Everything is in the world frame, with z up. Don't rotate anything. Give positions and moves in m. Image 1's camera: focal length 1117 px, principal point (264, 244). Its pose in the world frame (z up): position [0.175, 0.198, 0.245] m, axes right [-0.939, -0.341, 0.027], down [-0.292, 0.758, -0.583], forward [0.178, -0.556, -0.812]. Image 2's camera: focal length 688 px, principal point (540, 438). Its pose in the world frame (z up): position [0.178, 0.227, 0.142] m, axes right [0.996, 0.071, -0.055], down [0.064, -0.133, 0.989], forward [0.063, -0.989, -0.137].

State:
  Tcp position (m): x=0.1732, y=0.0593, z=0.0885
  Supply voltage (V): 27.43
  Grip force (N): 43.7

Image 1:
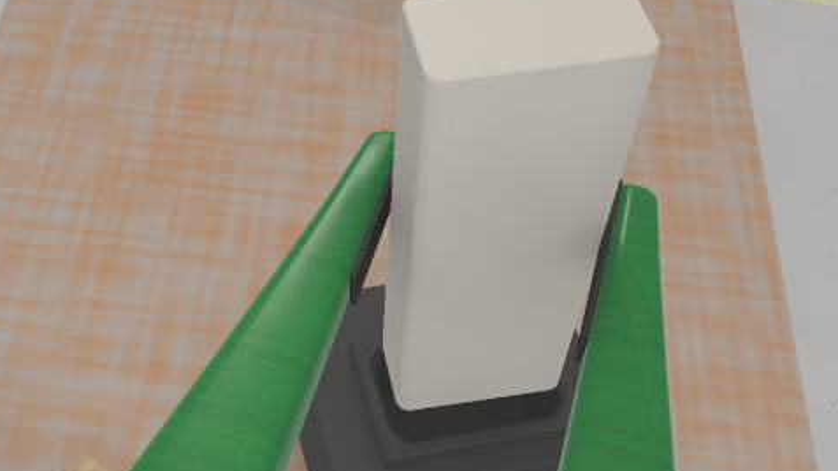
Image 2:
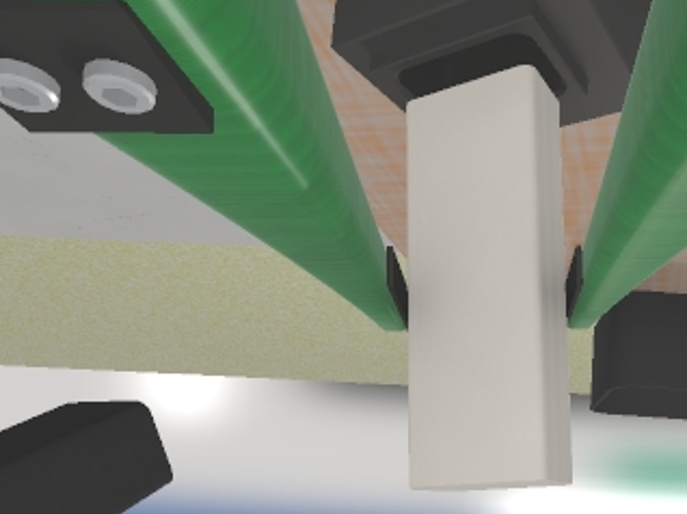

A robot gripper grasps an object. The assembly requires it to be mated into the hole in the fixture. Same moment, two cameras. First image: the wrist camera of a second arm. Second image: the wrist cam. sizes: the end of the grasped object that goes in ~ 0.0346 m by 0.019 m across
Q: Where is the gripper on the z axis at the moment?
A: 0.0885
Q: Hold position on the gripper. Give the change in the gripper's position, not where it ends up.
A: x=0.0000, y=0.0000, z=0.0000
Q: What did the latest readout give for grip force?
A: 43.7 N
